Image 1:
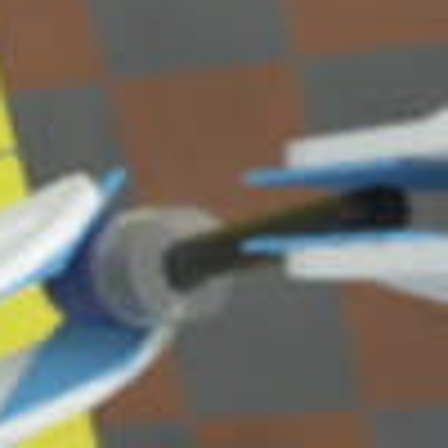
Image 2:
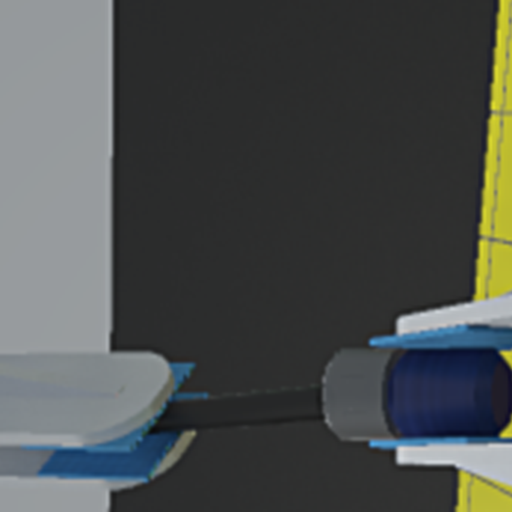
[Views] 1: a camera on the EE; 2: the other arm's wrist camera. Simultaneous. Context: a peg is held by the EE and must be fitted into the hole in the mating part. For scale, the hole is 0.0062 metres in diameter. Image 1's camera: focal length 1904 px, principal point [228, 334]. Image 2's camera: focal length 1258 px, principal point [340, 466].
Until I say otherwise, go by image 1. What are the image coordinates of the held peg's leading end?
[191, 258]
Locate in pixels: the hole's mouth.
[186, 266]
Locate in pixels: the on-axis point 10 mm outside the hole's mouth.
[230, 264]
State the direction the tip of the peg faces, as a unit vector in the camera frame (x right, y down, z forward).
[-0.52, 0.09, 0.85]
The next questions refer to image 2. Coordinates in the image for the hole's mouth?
[343, 394]
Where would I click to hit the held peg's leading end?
[326, 402]
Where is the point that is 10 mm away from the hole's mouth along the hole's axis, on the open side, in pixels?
[289, 394]
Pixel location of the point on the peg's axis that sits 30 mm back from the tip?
[181, 415]
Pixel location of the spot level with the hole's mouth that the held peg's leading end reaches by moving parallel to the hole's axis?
[342, 402]
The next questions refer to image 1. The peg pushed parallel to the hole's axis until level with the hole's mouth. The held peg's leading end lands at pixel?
[179, 259]
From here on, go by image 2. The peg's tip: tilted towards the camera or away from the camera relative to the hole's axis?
Towards
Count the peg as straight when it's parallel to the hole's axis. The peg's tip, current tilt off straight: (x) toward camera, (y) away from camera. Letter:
x
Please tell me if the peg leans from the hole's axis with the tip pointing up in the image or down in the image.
Up
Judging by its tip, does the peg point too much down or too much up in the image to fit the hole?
up
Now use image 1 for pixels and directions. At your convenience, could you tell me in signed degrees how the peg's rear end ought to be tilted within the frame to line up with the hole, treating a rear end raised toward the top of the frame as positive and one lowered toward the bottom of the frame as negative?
-6°
